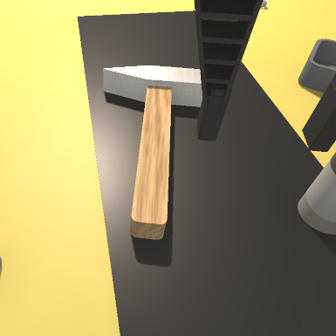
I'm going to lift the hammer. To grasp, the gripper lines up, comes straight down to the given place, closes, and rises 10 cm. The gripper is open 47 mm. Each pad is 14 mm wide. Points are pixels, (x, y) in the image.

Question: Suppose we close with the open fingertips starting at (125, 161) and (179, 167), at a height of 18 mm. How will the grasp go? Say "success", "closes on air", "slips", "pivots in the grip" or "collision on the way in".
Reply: pivots in the grip
